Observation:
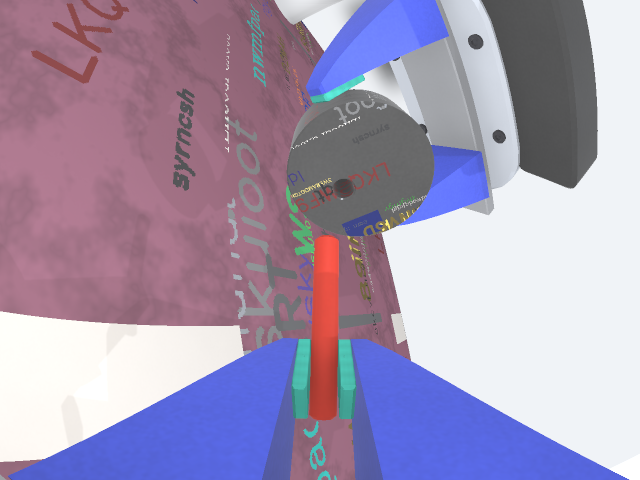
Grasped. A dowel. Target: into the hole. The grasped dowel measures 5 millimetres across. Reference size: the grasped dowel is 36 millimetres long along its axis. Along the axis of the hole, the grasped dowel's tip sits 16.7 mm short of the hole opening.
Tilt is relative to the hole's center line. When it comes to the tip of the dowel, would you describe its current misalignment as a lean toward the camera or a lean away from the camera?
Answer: Toward

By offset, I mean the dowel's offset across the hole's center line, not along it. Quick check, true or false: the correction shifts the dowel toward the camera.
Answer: True

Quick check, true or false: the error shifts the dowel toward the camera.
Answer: False

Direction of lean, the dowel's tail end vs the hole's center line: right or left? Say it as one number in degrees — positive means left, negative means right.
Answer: 6

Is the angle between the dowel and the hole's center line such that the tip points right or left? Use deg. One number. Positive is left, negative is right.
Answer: -6

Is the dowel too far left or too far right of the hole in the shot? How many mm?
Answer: Left, 5 mm

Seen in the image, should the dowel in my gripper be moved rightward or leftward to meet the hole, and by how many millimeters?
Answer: Rightward, 5 mm

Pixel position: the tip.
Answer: (326, 238)

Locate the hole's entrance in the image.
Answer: (343, 189)

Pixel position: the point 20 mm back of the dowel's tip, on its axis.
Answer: (324, 336)

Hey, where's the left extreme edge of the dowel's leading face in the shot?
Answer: (318, 238)

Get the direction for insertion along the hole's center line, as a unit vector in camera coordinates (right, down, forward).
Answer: [-0.02, -0.59, 0.81]

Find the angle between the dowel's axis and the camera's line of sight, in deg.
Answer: 66

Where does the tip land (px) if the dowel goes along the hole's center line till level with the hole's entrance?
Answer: (324, 198)

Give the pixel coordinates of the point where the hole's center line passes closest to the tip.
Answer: (350, 227)
